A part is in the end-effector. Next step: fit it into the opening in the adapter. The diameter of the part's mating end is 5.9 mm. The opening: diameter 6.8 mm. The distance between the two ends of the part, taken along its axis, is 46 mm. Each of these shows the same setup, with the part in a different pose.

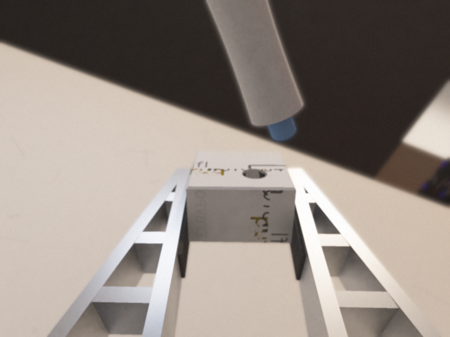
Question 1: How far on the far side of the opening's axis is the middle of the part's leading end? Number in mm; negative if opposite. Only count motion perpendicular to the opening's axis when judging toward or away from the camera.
-3.1

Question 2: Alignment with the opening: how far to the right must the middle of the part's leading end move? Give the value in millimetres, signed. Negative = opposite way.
-6.8

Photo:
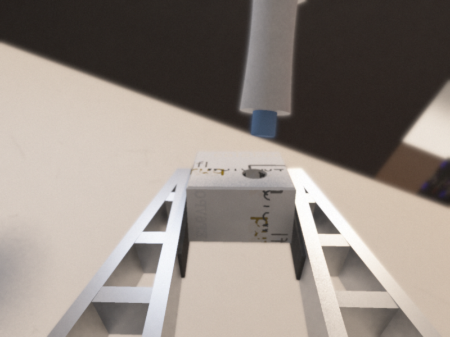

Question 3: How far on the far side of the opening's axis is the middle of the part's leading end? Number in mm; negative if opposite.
-3.1

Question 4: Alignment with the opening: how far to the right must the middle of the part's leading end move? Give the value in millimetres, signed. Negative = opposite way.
-1.6

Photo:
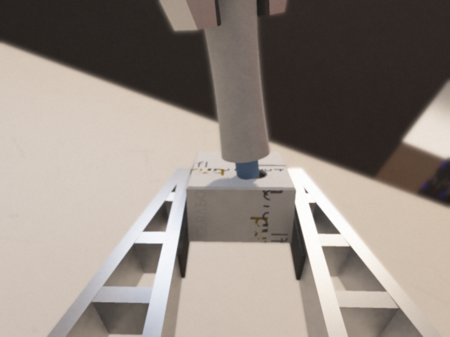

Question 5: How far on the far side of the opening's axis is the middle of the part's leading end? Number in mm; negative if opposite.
-1.8

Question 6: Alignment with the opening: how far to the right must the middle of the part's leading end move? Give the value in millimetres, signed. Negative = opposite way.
+1.7
